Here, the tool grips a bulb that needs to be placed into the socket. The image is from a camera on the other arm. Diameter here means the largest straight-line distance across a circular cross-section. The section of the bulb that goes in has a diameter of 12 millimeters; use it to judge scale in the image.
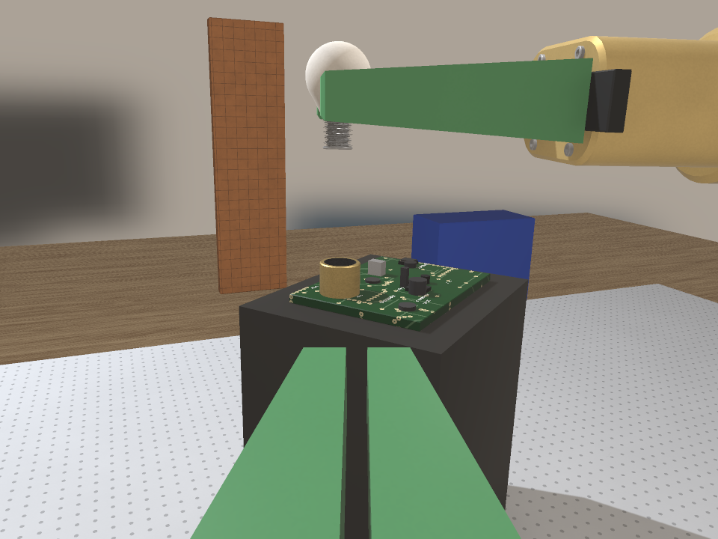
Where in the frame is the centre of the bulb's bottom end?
(337, 149)

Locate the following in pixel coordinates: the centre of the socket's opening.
(340, 261)

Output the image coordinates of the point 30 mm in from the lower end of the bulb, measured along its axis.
(338, 67)

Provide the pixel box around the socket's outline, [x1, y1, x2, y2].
[323, 257, 356, 266]

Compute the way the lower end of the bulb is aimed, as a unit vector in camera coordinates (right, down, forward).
[-0.02, 0.98, 0.22]

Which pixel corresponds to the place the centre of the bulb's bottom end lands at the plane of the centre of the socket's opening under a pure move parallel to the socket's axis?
(336, 261)
